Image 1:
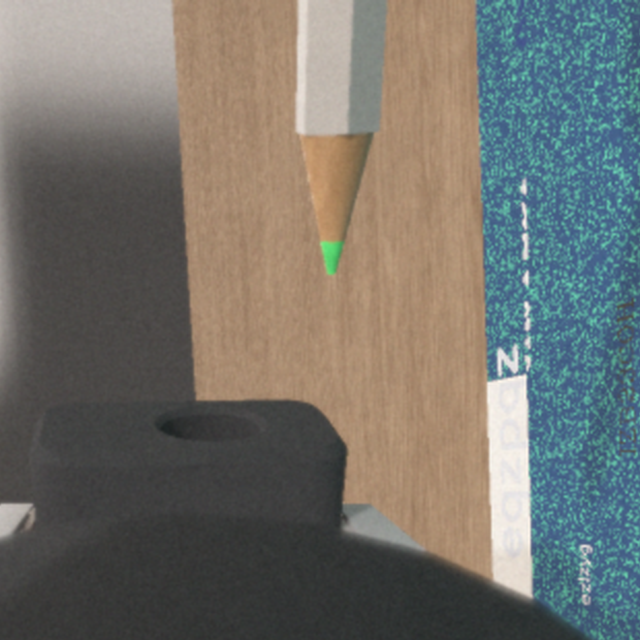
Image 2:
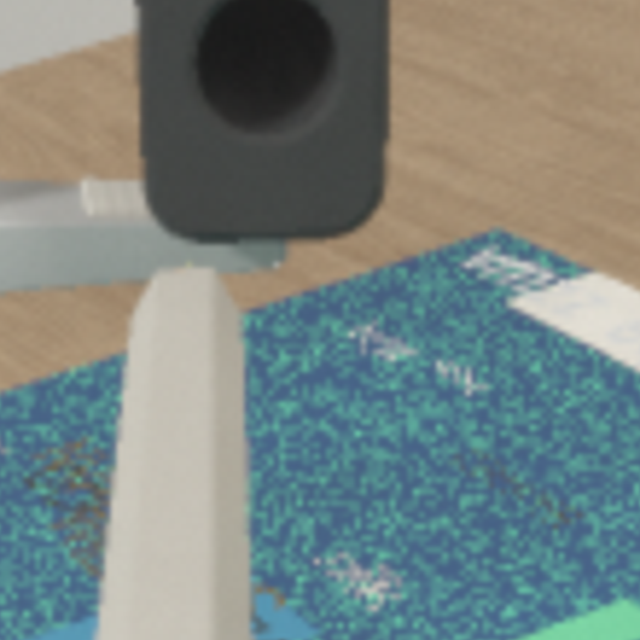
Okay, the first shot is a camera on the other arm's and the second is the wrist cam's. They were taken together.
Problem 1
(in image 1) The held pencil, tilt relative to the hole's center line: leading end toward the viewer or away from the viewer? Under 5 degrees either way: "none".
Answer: none
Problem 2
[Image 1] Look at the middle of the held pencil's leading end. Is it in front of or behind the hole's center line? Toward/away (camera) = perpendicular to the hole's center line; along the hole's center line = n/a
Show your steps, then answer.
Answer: Image 1: leading end at [331, 273], hole at [210, 422]
Image 2: leading end at [188, 270], hole at [267, 65]
Let g be the gap along the axis, d the offset away from image 1's camera, and s the offset to the right in image 1
s ≈ 14.1 mm
In image 1 it looks 17.3 mm out along the axis: 0.95 g + 0.31 d - 0.02 s = 17.3
In image 2 it looks -10.8 mm across the axis (right is positive): 0.93 d - 0.38 s = -10.8
Solving: g = 20.4 mm, d = -5.9 mm
Final answer: in front
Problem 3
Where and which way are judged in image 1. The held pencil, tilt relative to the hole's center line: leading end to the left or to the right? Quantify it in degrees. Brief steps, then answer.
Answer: Leading end at [331, 273]
20 mm back along its center line: [339, 78]
If it were straight, that would be at [346, 78]
The difference has a component of 7.7 px to the left
At about 9.55 px/mm, that's 7.7 / 9.55 = 0.8 mm
Its rear end leans asin(0.8 / 20) = 2° that way, so its leading end points to the right
Final answer: right, 2 degrees
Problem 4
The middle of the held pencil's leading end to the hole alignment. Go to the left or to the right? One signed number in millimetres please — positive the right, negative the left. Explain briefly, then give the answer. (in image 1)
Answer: Leading end at [331, 273], hole at [210, 422]
Gap along the axis ≈ 20.4 mm
Pushed straight in, it lands at [318, 441]
Its miss has a component of 108.8 px to the right
Scale that way ≈ 7.73 px/mm
Offset = 108.8 / 7.73 = 14.1 mm
Final answer: -14.1
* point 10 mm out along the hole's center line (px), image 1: [212, 347]
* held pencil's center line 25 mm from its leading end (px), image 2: [185, 351]
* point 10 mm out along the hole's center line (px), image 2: [273, 91]
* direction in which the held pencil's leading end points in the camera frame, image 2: [0.02, -0.49, 0.87]
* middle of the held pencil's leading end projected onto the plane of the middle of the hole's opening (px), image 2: [182, 205]
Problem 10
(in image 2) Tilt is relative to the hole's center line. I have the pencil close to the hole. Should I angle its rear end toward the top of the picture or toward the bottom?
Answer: Bottom
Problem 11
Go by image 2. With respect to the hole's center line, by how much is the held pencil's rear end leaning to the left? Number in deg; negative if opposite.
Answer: +2
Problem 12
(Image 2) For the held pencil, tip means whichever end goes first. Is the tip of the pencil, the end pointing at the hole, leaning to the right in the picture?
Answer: Yes
